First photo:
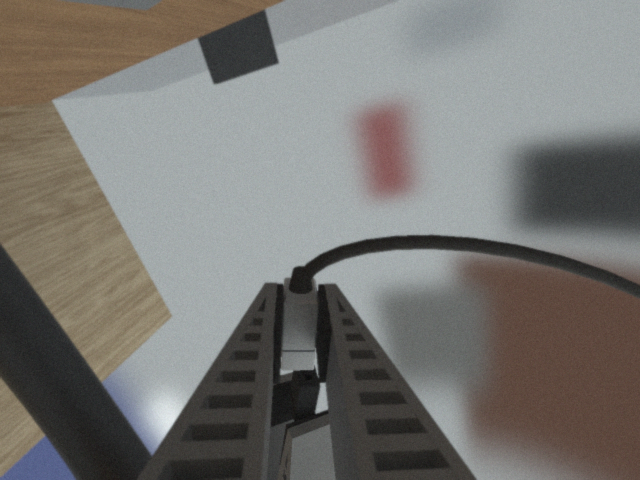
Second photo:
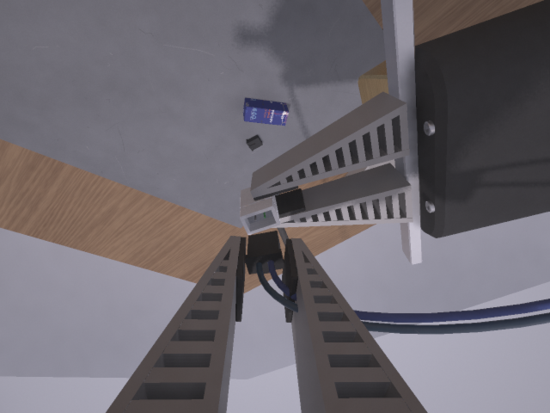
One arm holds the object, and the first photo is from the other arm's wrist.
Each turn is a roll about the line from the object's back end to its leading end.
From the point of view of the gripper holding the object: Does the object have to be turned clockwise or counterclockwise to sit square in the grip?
Clockwise
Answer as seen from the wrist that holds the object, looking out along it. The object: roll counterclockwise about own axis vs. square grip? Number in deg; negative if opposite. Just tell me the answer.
15
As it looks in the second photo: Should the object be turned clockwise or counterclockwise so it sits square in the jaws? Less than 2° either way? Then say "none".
Clockwise
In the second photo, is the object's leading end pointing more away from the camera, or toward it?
Away
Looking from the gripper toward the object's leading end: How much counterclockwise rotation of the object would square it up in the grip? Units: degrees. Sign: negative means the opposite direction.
-15
